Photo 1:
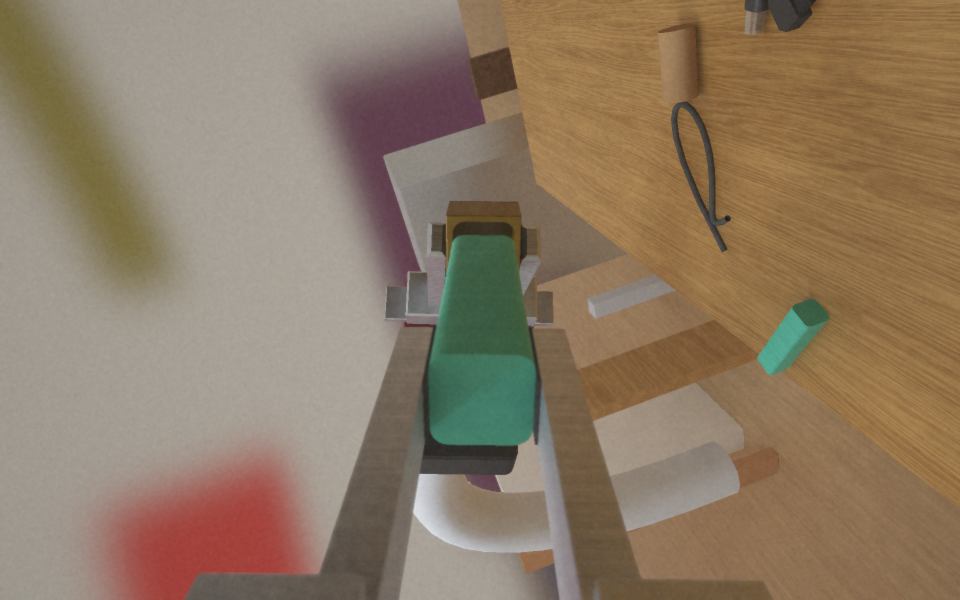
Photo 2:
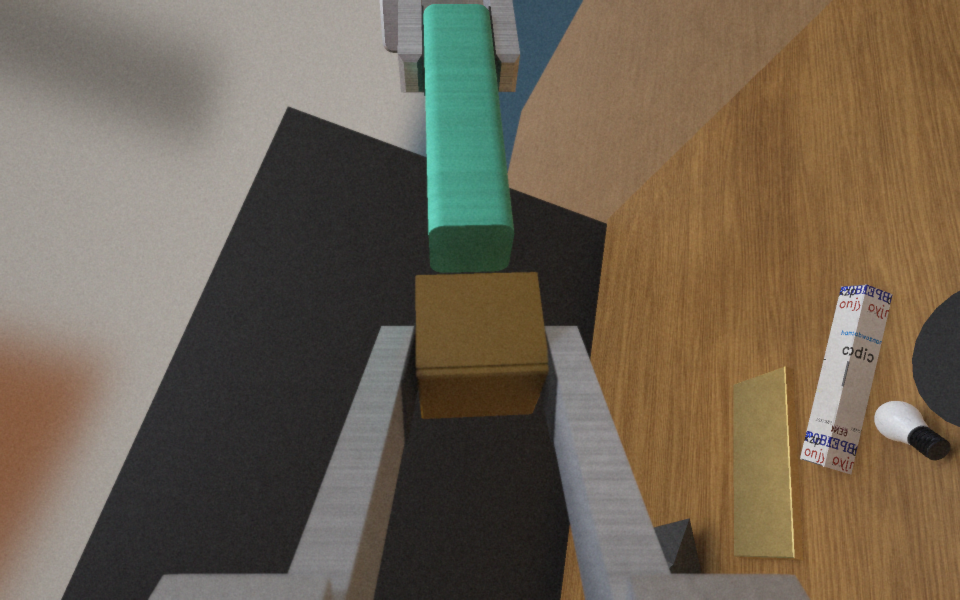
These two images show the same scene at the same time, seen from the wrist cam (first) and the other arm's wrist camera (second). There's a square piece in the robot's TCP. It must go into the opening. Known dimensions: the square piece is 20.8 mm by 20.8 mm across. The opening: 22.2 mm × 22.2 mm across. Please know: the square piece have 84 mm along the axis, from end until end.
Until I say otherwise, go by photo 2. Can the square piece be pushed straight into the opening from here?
Yes. It's lined up and straight, so push it straight in.

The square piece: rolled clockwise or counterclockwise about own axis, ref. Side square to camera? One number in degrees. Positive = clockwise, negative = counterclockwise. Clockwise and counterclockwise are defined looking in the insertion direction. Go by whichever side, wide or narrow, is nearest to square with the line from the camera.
-4

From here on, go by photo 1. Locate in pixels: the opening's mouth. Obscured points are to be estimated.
(483, 251)

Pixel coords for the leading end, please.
(483, 265)

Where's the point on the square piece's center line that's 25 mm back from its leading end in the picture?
(482, 292)

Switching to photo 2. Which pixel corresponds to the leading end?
(470, 250)

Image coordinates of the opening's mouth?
(474, 302)

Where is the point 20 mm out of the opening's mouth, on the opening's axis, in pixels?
(469, 234)

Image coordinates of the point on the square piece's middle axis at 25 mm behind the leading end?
(465, 174)

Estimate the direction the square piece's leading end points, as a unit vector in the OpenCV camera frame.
[0.06, 0.87, -0.48]

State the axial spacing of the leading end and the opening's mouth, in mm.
15.1

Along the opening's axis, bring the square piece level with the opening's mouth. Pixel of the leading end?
(474, 302)

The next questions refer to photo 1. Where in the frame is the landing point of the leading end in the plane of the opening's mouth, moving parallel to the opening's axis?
(483, 251)
